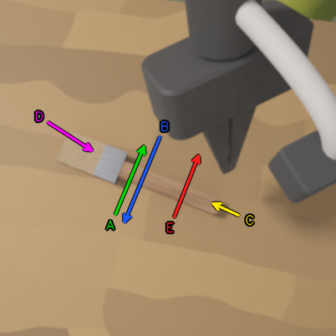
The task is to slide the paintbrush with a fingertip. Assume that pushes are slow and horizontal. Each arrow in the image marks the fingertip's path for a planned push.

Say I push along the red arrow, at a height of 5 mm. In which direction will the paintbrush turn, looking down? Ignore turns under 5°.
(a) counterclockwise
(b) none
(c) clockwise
a
